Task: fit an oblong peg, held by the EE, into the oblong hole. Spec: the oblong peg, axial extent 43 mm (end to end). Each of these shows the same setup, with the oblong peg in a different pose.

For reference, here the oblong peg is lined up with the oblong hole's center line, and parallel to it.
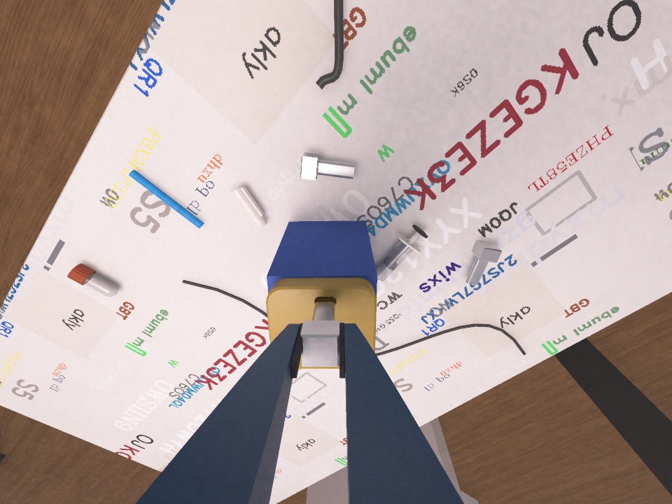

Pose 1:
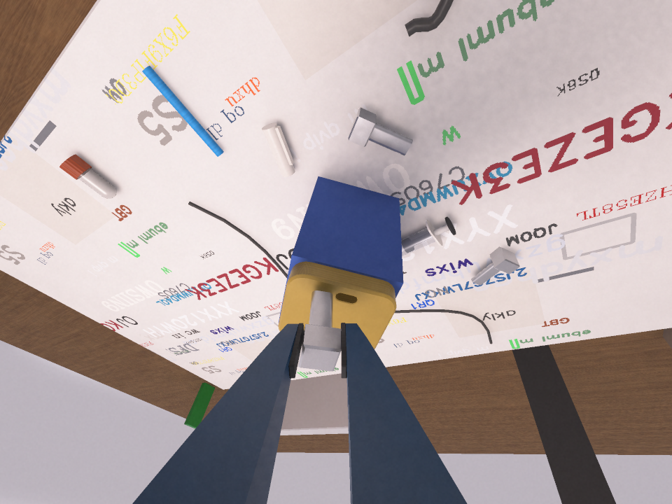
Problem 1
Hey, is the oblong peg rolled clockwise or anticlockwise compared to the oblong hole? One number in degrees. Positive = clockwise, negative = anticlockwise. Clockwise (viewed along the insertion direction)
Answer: -2
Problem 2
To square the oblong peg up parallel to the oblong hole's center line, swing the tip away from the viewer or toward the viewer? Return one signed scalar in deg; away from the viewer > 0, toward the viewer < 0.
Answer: 0
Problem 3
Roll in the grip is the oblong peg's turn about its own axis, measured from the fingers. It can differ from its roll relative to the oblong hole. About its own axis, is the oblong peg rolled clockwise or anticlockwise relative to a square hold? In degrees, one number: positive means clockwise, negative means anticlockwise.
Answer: 13
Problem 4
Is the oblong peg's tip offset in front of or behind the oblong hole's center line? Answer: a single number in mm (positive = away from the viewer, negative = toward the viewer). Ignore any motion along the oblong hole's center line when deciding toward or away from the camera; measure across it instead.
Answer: -4.1
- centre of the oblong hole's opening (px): (346, 298)

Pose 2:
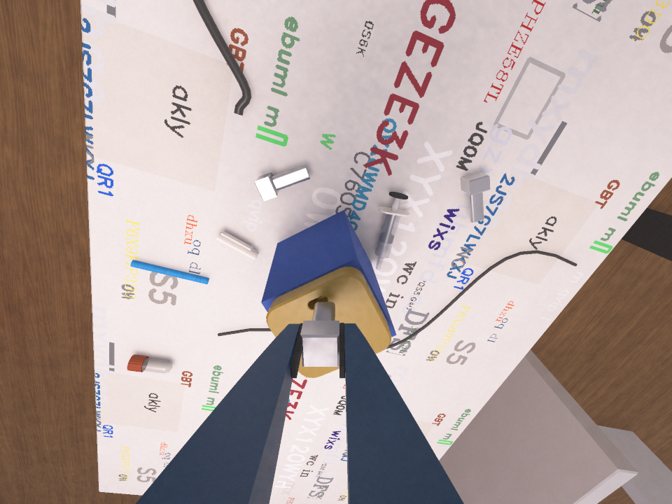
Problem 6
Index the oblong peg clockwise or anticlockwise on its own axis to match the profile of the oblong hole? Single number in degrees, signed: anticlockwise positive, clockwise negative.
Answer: 26
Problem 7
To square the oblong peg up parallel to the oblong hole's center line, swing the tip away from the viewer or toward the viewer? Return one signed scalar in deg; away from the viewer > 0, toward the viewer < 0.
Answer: 0
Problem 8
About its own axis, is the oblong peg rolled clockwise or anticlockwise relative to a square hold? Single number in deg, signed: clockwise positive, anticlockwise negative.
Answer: 0
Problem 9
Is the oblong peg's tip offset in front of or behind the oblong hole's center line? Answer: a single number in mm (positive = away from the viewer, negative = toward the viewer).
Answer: -2.4
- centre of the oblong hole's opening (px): (317, 303)

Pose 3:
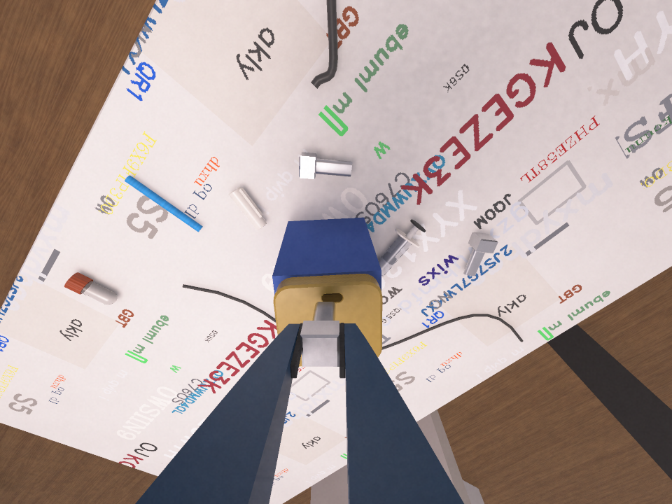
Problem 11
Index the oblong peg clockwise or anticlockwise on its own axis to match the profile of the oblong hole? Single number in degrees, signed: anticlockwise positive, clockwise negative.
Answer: 2
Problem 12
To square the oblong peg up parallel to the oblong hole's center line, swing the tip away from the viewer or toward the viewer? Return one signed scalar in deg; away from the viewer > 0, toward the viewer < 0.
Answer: 0
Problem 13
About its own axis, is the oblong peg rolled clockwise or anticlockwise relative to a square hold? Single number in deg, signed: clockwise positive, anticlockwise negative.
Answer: 0
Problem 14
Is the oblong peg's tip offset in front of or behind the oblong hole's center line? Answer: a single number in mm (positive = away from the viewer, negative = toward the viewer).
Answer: 0.4
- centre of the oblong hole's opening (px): (332, 298)

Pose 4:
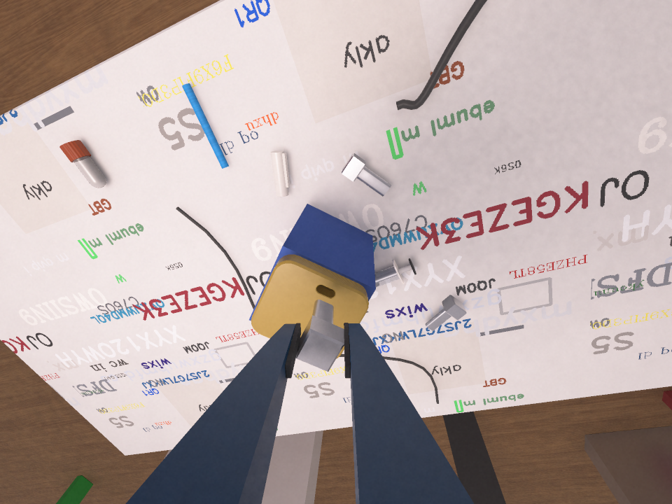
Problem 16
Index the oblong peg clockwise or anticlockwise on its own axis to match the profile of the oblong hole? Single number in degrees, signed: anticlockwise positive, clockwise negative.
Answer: 0
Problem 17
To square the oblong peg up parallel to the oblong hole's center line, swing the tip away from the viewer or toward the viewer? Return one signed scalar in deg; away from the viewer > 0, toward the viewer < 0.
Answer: 0
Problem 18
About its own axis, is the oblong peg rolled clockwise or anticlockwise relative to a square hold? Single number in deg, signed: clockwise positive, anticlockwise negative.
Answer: 27
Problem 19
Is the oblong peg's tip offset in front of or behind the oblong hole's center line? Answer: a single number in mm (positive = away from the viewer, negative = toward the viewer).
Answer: 0.0
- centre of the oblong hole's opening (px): (325, 291)

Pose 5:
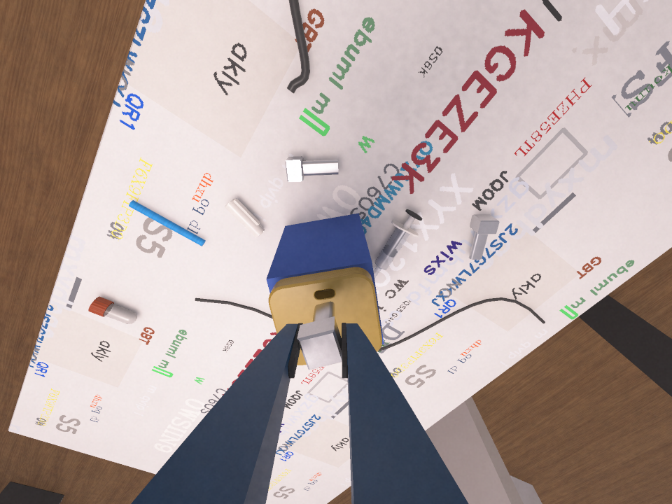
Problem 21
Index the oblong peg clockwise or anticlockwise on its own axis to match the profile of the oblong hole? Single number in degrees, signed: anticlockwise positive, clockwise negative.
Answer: -6
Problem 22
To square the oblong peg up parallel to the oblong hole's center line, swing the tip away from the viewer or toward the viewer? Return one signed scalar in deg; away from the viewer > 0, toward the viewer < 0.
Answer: -1
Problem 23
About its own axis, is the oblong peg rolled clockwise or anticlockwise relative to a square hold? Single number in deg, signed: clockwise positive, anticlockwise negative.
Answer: -15
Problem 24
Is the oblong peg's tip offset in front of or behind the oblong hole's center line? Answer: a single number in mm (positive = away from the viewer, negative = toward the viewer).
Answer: 2.7
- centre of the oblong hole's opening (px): (324, 294)

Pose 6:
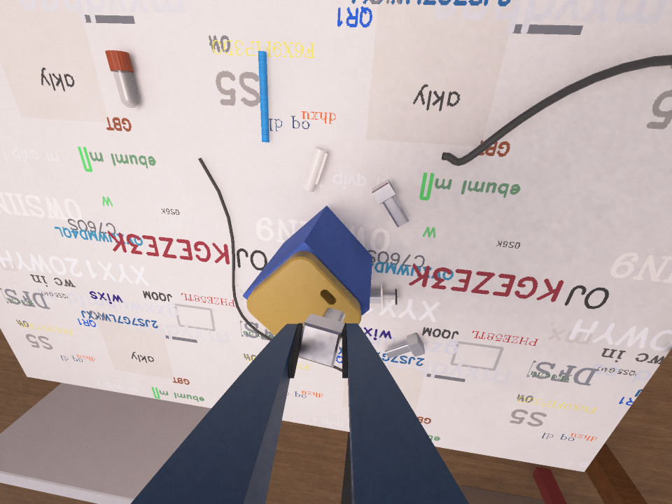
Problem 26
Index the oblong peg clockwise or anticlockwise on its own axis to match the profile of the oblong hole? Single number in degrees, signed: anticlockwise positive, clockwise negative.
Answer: -37
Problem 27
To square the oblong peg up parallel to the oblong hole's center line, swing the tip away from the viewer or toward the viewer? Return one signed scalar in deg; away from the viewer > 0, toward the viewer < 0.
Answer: -10
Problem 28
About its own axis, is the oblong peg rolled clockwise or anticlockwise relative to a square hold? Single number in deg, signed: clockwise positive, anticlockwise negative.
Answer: 13
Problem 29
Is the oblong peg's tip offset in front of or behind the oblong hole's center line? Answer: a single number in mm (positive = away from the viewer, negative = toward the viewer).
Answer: -4.3
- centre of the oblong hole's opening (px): (328, 297)

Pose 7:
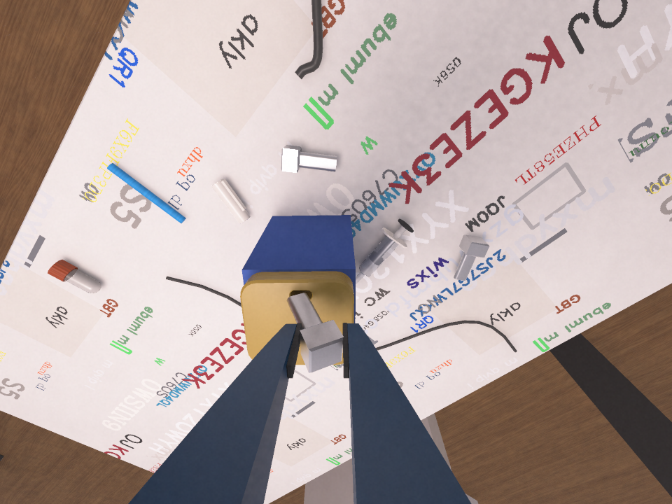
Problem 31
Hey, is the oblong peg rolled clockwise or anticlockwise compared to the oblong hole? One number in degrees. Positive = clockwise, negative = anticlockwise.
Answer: 0
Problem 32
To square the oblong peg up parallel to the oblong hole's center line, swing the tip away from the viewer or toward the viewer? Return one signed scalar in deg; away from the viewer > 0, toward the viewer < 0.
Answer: 8
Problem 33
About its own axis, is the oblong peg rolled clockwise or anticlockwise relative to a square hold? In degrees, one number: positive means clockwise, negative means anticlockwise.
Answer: 4
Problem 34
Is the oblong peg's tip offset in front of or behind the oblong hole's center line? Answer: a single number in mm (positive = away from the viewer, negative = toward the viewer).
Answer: -0.3
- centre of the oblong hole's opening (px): (300, 295)
